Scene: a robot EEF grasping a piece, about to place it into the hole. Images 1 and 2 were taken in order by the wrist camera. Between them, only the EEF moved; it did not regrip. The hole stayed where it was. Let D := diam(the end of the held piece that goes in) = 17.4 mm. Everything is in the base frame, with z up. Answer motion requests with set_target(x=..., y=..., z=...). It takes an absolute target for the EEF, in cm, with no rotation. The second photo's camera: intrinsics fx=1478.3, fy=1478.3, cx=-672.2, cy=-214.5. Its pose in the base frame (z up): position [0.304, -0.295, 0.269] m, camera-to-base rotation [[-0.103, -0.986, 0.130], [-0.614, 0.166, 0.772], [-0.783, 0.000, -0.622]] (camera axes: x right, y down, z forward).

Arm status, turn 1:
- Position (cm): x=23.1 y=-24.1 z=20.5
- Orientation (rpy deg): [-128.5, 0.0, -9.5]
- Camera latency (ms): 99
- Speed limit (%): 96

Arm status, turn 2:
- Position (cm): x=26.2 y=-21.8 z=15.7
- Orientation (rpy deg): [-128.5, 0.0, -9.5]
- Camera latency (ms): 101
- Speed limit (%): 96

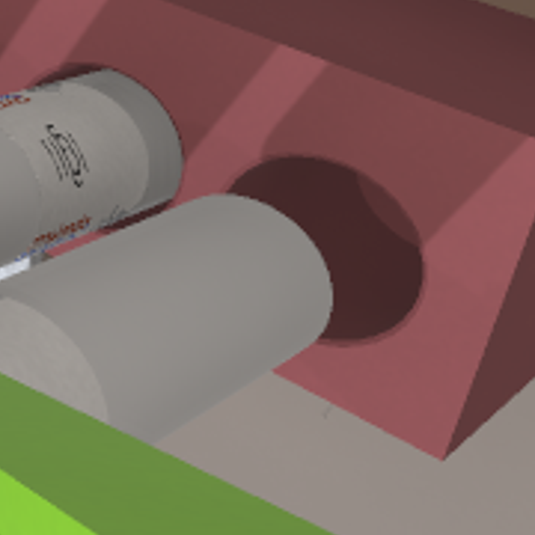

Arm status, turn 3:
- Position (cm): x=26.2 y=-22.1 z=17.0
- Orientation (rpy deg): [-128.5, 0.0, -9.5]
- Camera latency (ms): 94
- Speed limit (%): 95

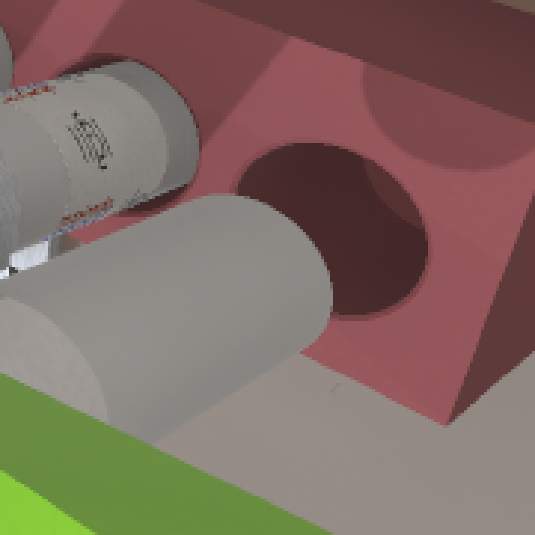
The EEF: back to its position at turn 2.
set_target(x=26.2, y=-21.8, z=15.7)
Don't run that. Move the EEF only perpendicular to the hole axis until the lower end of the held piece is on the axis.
set_target(x=26.2, y=-22.1, z=17.0)
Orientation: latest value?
[-128.5, 0.0, -9.5]
